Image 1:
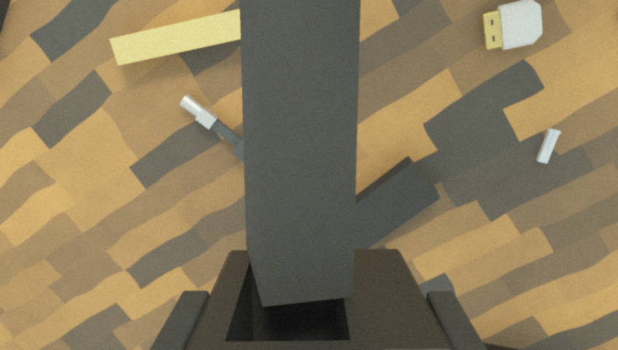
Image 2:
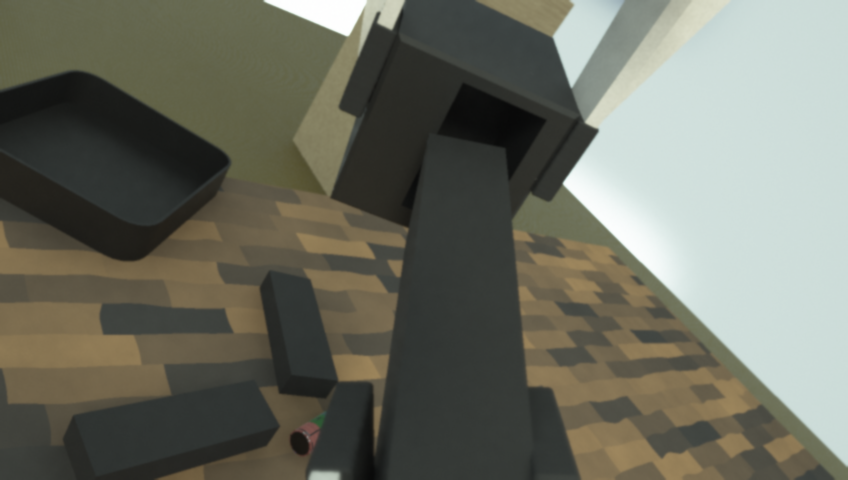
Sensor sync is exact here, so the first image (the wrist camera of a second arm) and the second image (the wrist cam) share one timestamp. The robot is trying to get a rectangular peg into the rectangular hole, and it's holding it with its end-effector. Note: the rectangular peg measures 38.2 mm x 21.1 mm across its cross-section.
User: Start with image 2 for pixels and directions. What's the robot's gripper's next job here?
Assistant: Twist the rectangular peg 12.9 degrees clockwise, as seen from its back end. Move the rectangular peg 5 mm right and 11 mm to the near side. Then slide it straight in.

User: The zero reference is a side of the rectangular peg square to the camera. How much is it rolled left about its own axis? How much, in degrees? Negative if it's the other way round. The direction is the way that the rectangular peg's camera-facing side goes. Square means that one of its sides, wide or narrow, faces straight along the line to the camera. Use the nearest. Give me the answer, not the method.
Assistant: -10.2

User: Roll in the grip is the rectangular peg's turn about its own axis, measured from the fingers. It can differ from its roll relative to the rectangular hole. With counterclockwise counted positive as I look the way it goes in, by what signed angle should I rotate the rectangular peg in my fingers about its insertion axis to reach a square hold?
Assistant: 11.1°

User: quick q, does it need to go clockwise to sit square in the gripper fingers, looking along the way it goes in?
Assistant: no
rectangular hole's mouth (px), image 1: (291, 291)
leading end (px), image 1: (292, 267)
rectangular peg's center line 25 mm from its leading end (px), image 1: (292, 176)
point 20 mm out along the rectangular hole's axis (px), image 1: (289, 212)
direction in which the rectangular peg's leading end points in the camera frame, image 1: [0.00, 0.98, 0.21]
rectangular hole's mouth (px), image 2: (470, 164)
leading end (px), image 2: (452, 198)
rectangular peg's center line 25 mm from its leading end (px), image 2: (449, 251)
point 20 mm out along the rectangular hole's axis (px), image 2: (470, 204)
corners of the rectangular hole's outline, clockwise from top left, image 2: (462, 82), (547, 119), (476, 234), (400, 205)
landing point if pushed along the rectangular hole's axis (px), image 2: (452, 196)
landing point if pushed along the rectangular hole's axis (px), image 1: (292, 271)

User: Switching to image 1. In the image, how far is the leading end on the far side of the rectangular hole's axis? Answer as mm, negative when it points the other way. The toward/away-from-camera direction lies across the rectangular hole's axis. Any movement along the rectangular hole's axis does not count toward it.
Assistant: 12

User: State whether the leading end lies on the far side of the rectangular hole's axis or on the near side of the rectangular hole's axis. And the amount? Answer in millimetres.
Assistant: 12 mm to the far side
